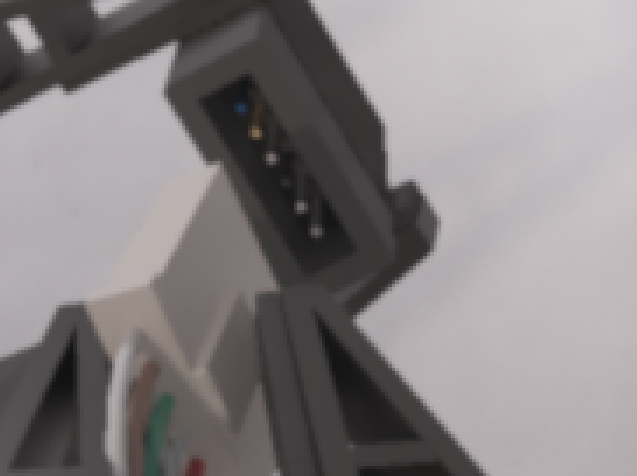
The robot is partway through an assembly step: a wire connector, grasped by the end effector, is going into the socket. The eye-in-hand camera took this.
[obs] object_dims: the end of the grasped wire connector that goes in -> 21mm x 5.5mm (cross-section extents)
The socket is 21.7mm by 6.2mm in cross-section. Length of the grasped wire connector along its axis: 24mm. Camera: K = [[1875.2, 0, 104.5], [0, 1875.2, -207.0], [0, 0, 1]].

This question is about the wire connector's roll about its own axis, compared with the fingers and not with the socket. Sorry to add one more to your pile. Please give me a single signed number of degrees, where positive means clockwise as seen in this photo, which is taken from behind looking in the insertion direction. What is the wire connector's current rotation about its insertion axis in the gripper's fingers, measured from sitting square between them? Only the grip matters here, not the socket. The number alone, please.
-21.7

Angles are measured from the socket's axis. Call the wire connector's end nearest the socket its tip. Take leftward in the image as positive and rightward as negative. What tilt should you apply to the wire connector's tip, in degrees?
8.9°

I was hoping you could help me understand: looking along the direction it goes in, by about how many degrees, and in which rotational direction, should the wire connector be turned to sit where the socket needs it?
6.9° counterclockwise

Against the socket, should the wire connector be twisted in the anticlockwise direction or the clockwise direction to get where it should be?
anticlockwise

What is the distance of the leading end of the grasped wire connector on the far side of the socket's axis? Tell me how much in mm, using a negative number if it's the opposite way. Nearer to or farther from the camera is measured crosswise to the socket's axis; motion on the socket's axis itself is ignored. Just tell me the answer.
+2.6

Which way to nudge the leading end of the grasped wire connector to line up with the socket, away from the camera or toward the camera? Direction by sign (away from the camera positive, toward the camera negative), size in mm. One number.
-2.6

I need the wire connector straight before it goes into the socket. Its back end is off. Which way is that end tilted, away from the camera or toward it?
Away from the camera.

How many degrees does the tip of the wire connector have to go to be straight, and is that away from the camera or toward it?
5.6°, away from the camera
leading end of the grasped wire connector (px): (241, 270)
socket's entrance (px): (278, 175)
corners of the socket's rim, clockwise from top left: (197, 99), (250, 70), (359, 251), (306, 278)
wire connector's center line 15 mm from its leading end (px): (202, 354)
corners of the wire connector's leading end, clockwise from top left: (168, 177), (221, 161), (313, 362), (260, 376)
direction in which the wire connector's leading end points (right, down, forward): [0.29, -0.24, 0.93]
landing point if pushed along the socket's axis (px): (250, 196)
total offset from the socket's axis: 3.7 mm
